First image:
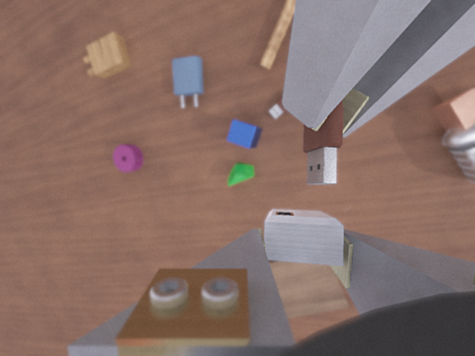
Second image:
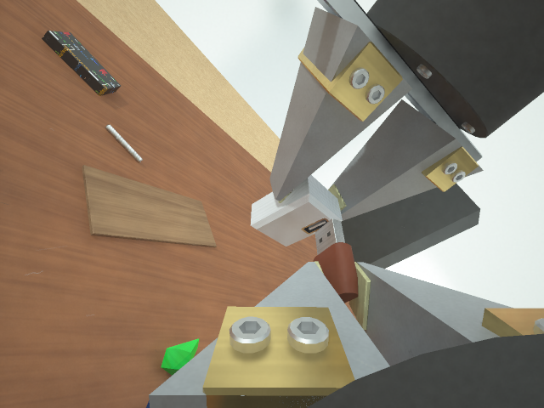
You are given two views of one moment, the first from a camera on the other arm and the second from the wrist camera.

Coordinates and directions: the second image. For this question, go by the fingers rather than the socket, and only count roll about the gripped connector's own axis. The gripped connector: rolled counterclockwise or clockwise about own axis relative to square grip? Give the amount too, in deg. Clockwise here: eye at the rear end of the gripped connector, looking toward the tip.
clockwise, 28°
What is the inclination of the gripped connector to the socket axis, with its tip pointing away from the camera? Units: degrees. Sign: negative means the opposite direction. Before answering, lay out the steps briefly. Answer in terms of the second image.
If it were straight, the gripped connector would be seen about 57° from end-on
It's seen about 57° from end-on
Its rear end leans 57 - 57 = 0°
Final answer: 0
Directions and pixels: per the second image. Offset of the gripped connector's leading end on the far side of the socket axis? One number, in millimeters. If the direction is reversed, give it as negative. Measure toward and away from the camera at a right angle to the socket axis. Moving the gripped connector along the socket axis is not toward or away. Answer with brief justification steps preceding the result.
The second image: tip at (327, 226), socket at (316, 226)
The first image: tip at (320, 184), socket at (284, 213)
Let g be the gap along the axis, d the offset away from the second image's camera, and s the offset to the right in the second image
s ≈ 4.9 mm
In the second image it looks 0.7 mm out along the axis: 0.83 g + 0.56 d - 0.01 s = 0.7
In the first image it looks 12.0 mm across the axis (right is positive): -0.88 d - 0.48 s = 12.0
Solving: g = 11.9 mm, d = -16.3 mm
Final answer: -16.3
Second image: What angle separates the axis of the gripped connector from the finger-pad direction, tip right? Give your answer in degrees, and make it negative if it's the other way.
0
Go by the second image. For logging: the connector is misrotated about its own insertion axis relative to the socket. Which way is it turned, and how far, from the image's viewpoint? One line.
counterclockwise 20 degrees
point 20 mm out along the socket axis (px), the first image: (285, 164)
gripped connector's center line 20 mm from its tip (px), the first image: (321, 127)
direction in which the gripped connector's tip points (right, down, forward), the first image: [-0.03, 1.00, -0.04]
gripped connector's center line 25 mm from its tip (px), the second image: (336, 285)
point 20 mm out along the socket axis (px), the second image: (320, 263)
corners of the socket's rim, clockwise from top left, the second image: (303, 229), (324, 219), (330, 223), (309, 233)
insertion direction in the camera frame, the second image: [0.00, -0.78, 0.62]
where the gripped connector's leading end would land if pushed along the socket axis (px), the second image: (324, 204)
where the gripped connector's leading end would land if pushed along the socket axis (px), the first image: (319, 218)
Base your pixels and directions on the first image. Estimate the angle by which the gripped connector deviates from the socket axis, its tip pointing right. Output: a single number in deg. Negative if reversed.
0
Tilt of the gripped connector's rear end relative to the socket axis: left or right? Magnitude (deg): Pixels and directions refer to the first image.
0°
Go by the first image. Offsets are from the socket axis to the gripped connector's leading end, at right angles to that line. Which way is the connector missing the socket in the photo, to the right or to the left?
It's missing it to the right.
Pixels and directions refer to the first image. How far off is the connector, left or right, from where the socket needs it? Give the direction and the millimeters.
12.8 mm right
